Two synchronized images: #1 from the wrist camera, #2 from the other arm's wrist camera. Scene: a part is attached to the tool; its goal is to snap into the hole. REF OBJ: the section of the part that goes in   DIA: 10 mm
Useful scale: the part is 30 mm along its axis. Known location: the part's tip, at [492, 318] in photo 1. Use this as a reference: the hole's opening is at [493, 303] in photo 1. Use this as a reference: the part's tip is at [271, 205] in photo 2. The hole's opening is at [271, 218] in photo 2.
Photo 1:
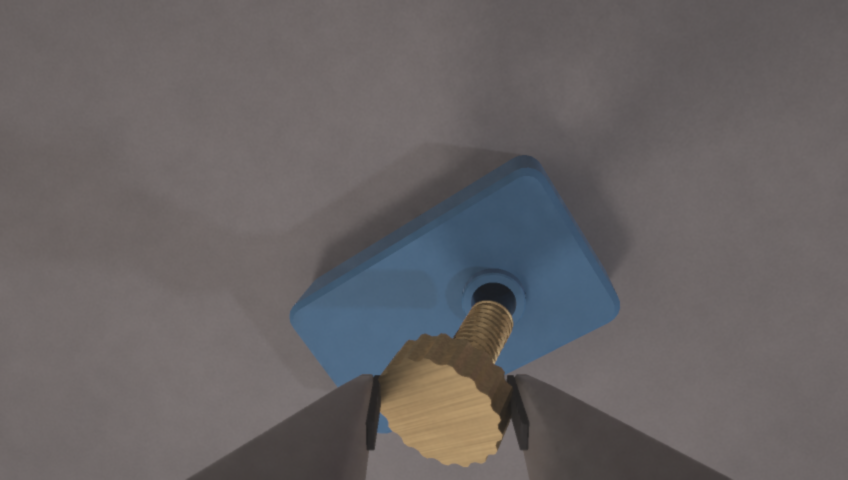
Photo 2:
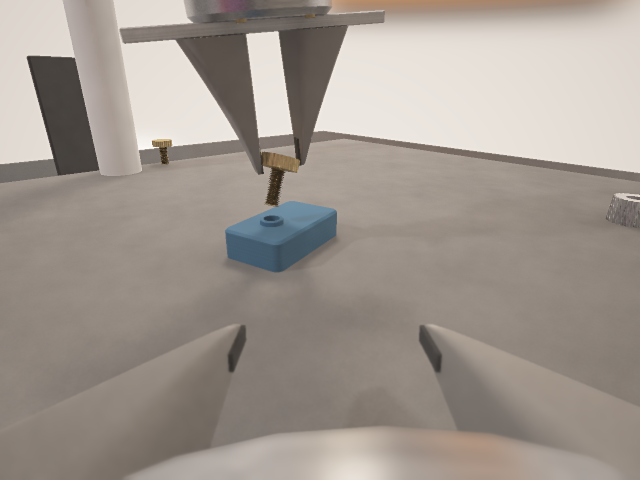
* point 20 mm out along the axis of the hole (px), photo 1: [492, 344]
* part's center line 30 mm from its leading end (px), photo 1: [437, 412]
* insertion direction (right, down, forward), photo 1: [0.13, -0.30, 0.95]
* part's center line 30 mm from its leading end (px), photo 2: [280, 157]
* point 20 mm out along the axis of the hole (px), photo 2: [270, 187]
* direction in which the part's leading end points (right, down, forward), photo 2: [-0.20, 0.98, 0.10]
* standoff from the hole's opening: 8.2 mm
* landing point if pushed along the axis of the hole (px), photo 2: [271, 218]
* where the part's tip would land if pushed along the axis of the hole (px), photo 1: [492, 303]

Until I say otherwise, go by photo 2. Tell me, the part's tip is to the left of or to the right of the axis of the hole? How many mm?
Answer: right, 0.1 mm

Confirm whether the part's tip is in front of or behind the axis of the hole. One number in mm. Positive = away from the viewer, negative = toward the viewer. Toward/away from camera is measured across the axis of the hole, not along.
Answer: 0.1

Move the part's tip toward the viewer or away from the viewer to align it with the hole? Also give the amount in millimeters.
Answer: toward, 0.1 mm

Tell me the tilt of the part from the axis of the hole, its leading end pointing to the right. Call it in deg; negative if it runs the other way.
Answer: -13

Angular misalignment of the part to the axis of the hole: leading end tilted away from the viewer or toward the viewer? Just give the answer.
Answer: toward

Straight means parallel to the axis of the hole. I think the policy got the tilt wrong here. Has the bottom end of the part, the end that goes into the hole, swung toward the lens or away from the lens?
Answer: toward

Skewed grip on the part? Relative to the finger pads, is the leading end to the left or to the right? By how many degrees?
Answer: left, 24°

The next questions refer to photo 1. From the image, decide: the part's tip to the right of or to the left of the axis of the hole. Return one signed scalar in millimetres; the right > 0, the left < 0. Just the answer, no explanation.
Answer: -0.2

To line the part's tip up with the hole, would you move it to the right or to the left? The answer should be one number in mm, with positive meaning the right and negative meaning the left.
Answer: 0.2
